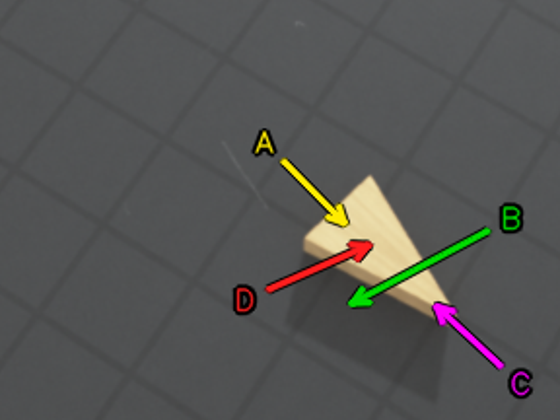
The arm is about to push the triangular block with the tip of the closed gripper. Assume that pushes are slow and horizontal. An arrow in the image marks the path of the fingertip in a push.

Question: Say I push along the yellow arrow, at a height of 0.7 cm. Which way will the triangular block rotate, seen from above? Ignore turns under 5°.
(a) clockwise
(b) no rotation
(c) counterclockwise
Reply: b
